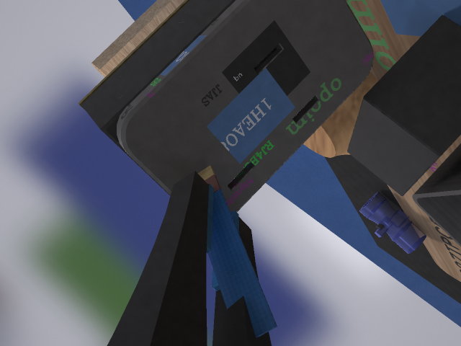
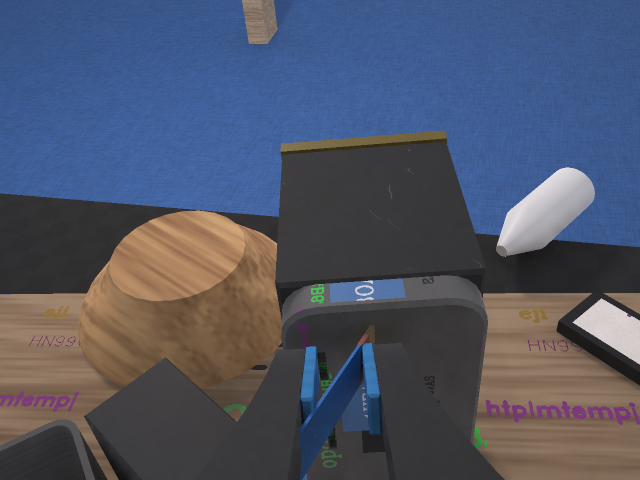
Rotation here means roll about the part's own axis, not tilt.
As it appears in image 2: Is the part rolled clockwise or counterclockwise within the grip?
Clockwise
